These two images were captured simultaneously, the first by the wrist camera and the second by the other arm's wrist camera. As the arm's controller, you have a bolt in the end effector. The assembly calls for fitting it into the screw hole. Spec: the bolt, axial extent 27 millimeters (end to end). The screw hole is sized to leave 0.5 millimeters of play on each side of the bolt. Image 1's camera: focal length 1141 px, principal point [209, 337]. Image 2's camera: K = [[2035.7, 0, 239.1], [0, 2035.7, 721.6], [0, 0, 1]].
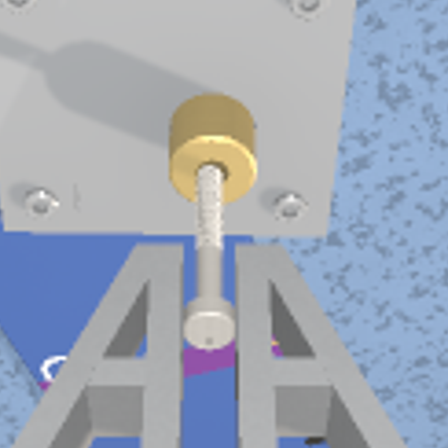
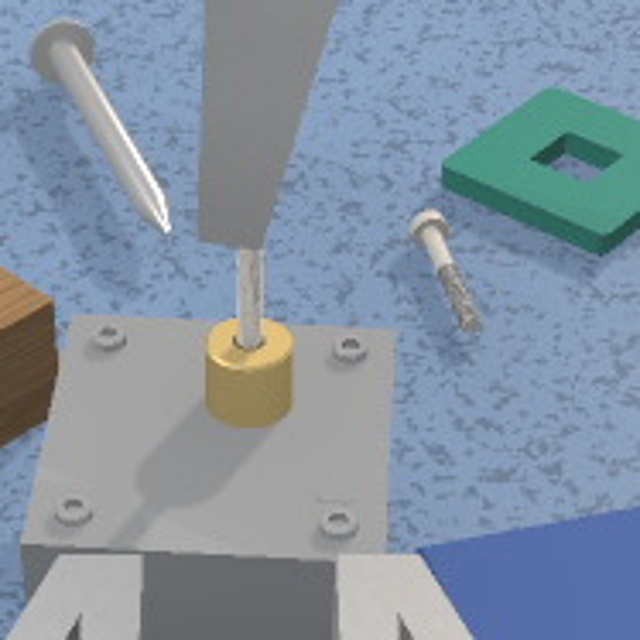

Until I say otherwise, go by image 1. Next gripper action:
It's lined up and straight, so push it straight in.
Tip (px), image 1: [209, 174]
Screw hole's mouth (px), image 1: [212, 173]
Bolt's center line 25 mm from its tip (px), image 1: [209, 321]
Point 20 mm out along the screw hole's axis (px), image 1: [212, 288]
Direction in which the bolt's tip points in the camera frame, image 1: [0.00, -0.72, 0.70]
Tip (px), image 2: [248, 341]
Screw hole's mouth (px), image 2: [249, 340]
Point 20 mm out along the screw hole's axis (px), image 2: [249, 194]
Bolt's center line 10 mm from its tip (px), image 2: [249, 270]
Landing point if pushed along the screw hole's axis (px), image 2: [248, 342]
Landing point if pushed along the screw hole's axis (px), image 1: [209, 173]

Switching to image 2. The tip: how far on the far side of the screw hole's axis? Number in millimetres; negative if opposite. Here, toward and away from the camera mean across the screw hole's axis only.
-0.3
